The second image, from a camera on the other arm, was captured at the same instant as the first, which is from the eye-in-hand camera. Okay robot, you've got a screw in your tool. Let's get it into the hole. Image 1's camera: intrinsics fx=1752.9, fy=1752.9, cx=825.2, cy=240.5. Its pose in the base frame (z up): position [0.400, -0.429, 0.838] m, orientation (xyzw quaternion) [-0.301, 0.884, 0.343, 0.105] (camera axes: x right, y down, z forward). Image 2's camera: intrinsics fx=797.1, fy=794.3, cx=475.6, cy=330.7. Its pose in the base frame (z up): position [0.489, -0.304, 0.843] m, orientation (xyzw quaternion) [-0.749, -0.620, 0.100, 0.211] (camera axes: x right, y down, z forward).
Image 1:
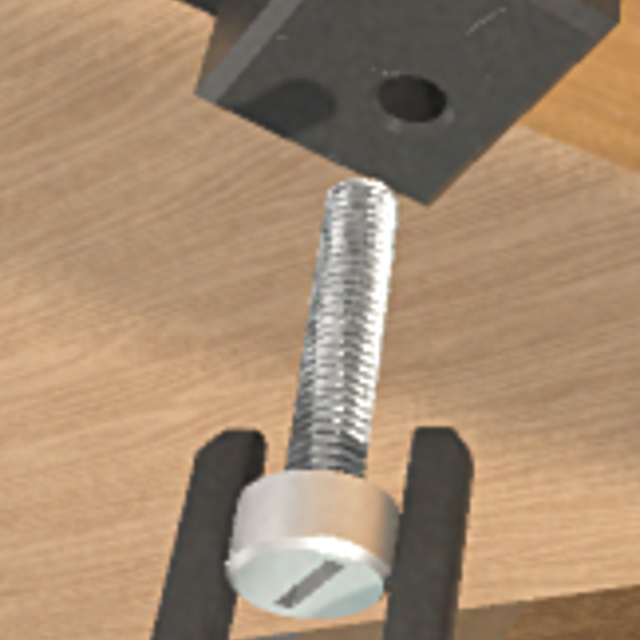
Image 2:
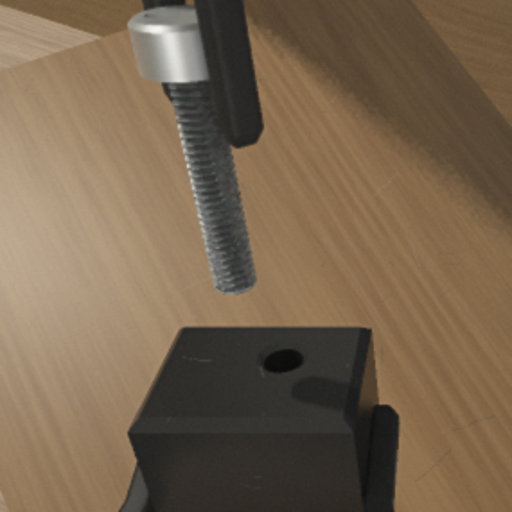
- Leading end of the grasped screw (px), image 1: (363, 199)
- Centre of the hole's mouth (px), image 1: (410, 106)
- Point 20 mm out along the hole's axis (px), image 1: (381, 274)
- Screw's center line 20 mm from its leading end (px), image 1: (335, 397)
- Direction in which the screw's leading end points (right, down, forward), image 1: [-0.06, -0.77, 0.63]
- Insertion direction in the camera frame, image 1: [-0.03, -0.76, 0.65]
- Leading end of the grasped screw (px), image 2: (235, 284)
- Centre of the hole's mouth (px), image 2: (283, 356)
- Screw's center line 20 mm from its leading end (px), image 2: (207, 148)
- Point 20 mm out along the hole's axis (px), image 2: (262, 245)
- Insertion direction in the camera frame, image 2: [0.00, 0.80, 0.59]
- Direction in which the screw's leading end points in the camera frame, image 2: [0.01, 0.82, 0.57]
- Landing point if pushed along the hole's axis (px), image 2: (255, 374)
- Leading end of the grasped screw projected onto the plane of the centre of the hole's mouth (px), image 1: (389, 64)
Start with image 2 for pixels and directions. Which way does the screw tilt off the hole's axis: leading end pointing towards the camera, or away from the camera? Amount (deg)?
2.1° towards
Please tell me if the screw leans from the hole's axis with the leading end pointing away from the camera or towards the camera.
Towards
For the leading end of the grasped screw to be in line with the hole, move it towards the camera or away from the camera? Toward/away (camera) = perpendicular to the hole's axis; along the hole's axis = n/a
Away
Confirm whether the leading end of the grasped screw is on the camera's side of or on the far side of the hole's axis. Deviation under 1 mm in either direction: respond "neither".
Camera's side
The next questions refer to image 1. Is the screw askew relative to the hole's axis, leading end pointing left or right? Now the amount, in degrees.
2.1° left
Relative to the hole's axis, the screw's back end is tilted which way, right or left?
Right
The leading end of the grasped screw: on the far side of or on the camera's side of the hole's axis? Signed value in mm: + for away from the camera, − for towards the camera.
-4.9
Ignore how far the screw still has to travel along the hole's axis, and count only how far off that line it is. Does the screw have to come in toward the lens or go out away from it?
out
